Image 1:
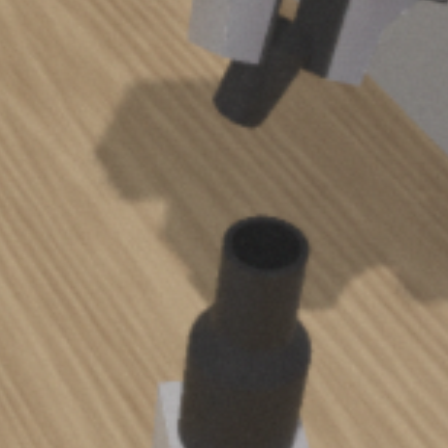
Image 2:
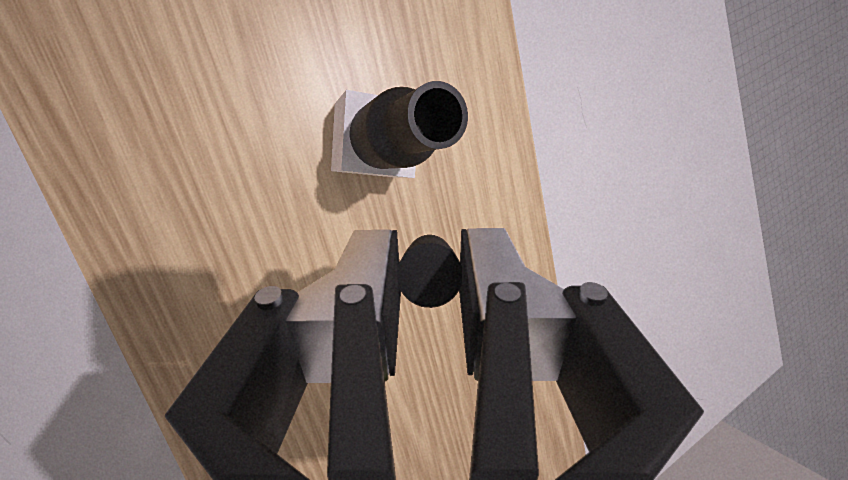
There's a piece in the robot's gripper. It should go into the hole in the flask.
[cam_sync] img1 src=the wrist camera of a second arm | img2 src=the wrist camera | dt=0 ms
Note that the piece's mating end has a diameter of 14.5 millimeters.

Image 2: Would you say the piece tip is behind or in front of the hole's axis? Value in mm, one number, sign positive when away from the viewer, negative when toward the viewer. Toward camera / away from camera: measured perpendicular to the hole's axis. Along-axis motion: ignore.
-1.2
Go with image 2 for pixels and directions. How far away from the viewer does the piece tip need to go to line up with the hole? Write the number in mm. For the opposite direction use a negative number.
+1.2
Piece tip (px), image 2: [429, 256]
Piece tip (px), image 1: [238, 109]
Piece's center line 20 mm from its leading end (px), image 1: [278, 42]
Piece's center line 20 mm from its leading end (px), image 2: [429, 273]
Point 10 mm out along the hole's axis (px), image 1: [271, 212]
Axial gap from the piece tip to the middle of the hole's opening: 4.5 mm
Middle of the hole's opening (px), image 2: [438, 115]
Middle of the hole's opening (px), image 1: [265, 245]
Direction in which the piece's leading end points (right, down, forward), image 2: [0.01, -0.15, 0.99]
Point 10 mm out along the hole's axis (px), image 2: [453, 110]
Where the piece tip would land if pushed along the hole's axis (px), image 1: [236, 124]
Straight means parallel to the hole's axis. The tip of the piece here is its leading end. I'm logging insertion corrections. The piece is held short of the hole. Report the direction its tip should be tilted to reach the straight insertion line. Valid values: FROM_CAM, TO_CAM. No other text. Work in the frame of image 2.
TO_CAM
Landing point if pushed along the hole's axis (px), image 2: [424, 253]
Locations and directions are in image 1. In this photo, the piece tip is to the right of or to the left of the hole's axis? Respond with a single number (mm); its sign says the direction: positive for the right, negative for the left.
-10.4
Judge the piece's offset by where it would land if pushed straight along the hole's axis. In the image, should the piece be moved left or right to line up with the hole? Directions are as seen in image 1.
Right
